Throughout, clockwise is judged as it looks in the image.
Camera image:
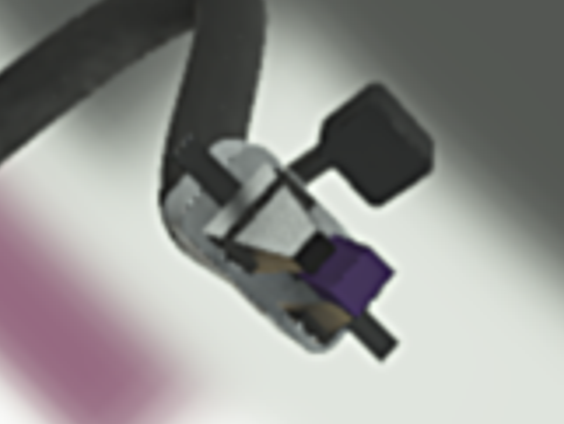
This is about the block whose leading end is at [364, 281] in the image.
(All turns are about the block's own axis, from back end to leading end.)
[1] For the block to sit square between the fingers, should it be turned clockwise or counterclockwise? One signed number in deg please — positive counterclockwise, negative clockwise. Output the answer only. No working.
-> 0
